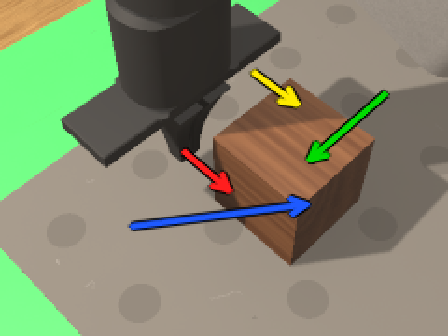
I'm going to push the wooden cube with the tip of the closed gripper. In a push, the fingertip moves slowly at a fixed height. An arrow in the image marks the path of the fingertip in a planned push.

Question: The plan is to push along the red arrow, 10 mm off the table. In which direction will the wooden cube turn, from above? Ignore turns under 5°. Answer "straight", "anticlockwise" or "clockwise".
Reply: anticlockwise
